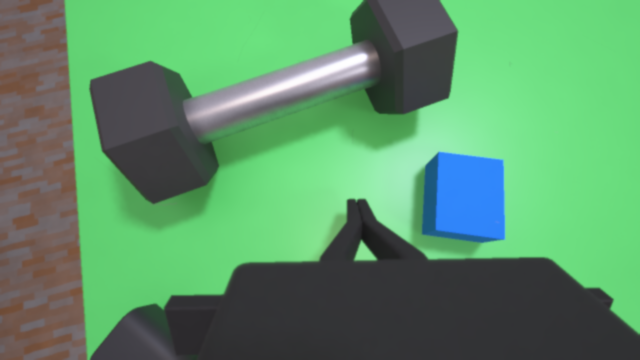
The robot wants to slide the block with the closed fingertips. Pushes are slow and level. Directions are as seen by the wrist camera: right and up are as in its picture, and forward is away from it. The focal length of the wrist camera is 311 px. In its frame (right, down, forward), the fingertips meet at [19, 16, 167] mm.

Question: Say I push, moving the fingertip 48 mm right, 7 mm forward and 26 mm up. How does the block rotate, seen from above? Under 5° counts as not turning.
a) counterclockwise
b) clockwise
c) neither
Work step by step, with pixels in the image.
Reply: The push goes from [356, 209] to [441, 162].
In the image, it goes mostly right.
The center of mass is at [461, 198].
The push's line passes above the center of mass.
Pushing right, above the center of mass, turns it clockwise.
Answer: b

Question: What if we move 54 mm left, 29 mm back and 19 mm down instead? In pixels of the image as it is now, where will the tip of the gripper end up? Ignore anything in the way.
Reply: [241, 259]
